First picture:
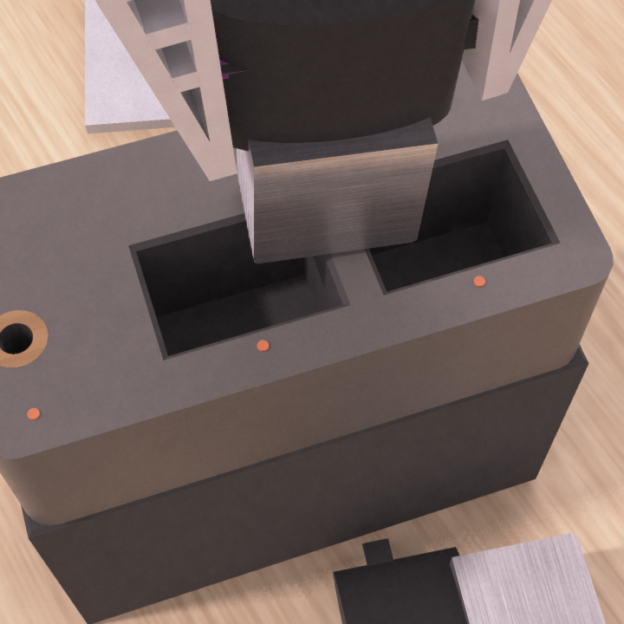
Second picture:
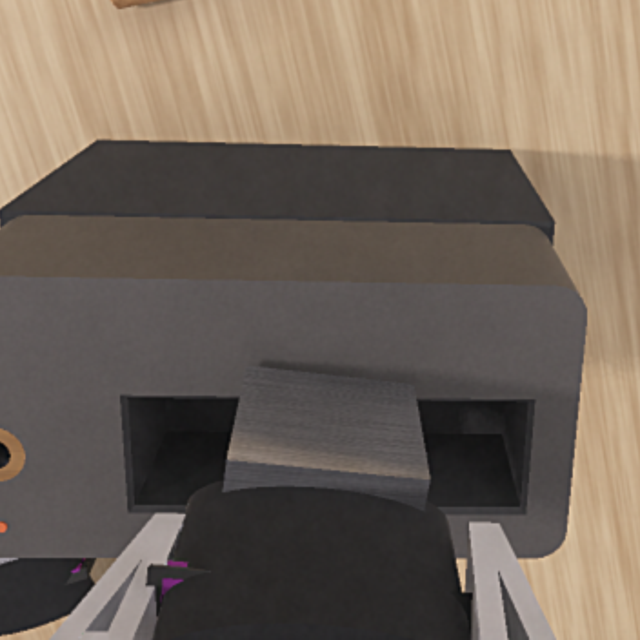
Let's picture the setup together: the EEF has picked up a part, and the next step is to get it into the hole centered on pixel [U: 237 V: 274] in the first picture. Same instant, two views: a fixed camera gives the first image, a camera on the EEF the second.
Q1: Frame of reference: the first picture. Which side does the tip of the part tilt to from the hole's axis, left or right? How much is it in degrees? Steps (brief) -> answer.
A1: Tip at (325, 209)
50 mm back along its center line: (343, 12)
If it were straight, that would be at (327, 15)
The difference has a component of 15.9 px right
At about 7.02 px/mm, that's 15.9 / 7.02 = 2.3 mm
Its rear end leans asin(2.3 / 50) = 3° that way, so its tip points left
So: left, 3°

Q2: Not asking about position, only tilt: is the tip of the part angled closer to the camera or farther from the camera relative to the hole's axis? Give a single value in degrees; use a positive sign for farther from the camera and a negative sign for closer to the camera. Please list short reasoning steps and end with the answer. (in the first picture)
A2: If it were straight, the part would be seen about 33° from end-on
It's seen about 34° from end-on
Its rear end leans 34 - 33 = 1° farther from the camera, so its tip points closer to the camera
So: -1

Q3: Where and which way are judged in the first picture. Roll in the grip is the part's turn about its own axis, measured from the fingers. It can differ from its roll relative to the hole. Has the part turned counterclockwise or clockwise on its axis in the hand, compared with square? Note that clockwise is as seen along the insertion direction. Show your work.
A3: Across its tip, its midline runs from (249, 219) to (399, 199)
Square in the fingers, that would run from (251, 228) to (396, 191)
So it's rolled about 8° clockwise
So: clockwise

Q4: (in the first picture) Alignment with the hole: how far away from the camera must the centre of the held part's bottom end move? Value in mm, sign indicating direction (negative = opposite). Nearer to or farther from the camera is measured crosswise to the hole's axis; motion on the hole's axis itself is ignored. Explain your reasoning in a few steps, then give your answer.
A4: The first picture: tip at (325, 209), hole at (237, 274)
The second picture: tip at (323, 422), hole at (218, 456)
Let g be the gap along the axis, d the offset away from the first picture's camera, and s the offset to the right in the first picture
s ≈ 15.9 mm
In the first picture it looks 9.9 mm out along the axis: 0.51 g + 0.86 d - 0.07 s = 9.9
In the second picture it looks -10.0 mm out along the axis: 0.56 g - 0.83 d - 0.02 s = -10.0
Solving: g = 0.9 mm, d = 12.3 mm
So: -12.3

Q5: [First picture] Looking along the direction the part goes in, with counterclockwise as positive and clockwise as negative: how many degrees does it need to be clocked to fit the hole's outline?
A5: 8°

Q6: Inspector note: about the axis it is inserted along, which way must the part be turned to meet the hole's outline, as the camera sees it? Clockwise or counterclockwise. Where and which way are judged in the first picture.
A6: counterclockwise
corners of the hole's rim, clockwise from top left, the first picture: (135, 248), (303, 201), (343, 301), (167, 353)
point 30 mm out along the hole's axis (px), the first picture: (226, 175)
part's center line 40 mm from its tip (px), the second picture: (319, 580)
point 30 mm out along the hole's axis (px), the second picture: (182, 571)
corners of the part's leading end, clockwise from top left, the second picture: (250, 365), (408, 383), (391, 475), (238, 460)
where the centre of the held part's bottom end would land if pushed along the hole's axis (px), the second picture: (323, 419)
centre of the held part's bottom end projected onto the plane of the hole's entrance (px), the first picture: (325, 212)
